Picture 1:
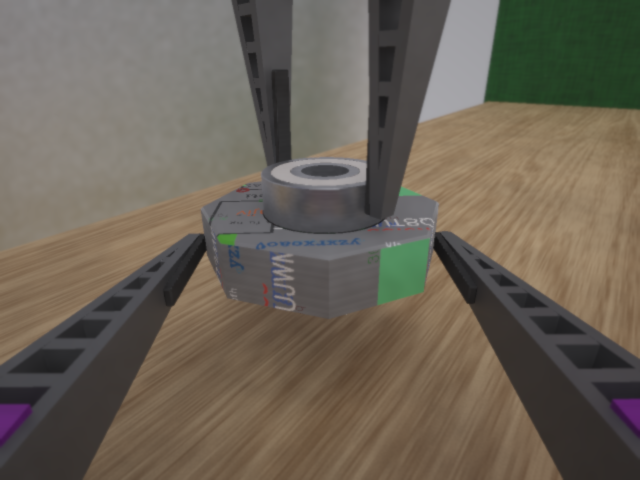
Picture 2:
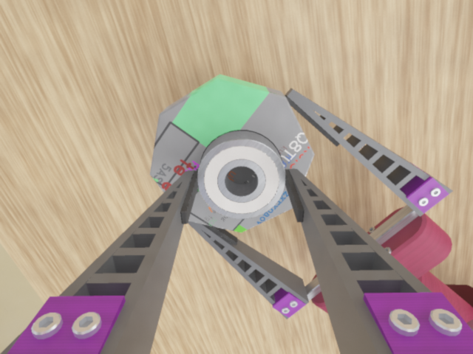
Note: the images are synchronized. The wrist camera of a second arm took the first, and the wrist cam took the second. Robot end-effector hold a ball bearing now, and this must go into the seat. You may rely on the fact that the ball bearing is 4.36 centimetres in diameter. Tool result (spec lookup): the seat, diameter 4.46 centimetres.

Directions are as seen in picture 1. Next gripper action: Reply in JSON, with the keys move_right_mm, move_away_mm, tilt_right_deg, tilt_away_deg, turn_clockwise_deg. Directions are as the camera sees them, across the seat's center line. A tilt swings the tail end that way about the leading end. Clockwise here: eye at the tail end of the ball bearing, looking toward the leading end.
{"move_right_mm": 0.0, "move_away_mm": 0.0, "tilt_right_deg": 0, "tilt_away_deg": 0, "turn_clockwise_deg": 0}
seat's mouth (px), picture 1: [325, 209]
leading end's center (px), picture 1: [325, 209]
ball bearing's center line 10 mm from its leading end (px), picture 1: [325, 181]
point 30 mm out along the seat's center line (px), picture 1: [325, 122]
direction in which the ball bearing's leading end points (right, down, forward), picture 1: [0.01, 0.91, 0.40]
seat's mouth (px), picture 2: [241, 170]
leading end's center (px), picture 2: [241, 170]
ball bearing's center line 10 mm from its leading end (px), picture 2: [241, 178]
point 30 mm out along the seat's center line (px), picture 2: [241, 197]
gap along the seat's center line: 0.2 mm
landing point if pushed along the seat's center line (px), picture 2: [241, 170]
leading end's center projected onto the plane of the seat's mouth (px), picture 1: [325, 209]
